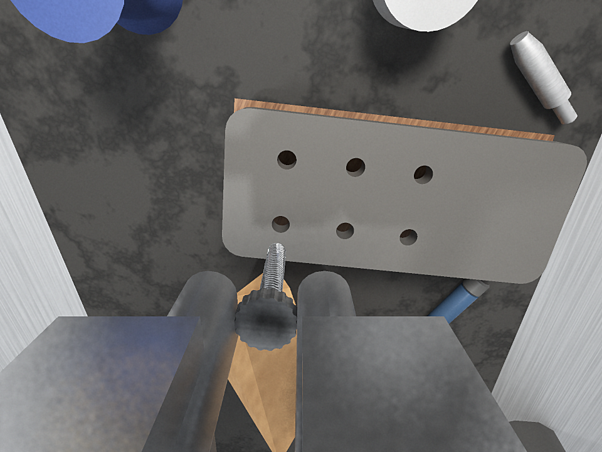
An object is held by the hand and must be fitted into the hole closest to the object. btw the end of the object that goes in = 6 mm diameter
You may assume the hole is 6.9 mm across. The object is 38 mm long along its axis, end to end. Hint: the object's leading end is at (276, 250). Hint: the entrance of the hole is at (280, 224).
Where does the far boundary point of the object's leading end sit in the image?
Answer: (275, 258)
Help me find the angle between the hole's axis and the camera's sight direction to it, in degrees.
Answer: 22°
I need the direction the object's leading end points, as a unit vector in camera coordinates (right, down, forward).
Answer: [0.00, -0.37, 0.93]
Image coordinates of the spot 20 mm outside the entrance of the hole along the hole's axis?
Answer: (277, 246)
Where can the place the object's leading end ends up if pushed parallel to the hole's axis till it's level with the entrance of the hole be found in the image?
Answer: (280, 224)
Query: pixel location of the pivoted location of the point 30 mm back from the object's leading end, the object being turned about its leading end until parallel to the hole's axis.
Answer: (269, 304)
